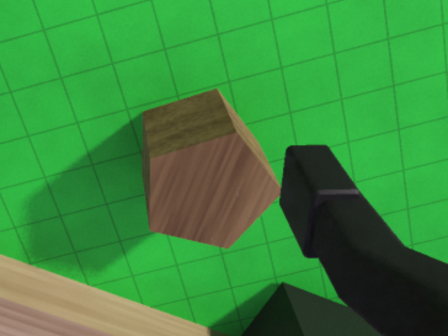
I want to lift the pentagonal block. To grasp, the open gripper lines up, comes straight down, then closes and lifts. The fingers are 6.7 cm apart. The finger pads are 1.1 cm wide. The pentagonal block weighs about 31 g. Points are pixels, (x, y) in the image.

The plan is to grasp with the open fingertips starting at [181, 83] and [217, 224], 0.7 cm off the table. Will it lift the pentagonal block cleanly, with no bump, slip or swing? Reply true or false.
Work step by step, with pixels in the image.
Way in: clear.
The fingers overlap it by 2.6 cm from their tips.
Width at the pads: 4.6 cm
Once gripped, the pads press on it head-on.
Weight: about 31 g
Center of mass: [201, 166], 0.3 cm horizontally from the middle of where it's gripped
The pads can hold that.
Answer: true
